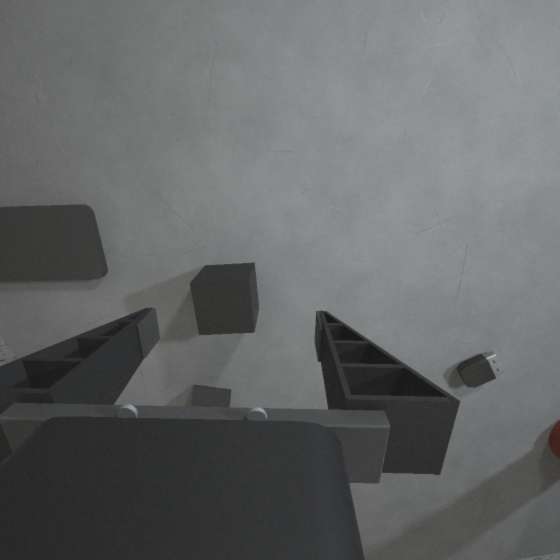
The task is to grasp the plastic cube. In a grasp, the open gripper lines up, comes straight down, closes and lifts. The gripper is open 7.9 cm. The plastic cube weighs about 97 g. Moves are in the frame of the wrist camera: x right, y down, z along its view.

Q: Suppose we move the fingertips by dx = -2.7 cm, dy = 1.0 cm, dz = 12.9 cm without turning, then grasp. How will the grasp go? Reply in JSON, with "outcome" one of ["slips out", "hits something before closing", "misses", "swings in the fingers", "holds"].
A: {"outcome": "holds"}
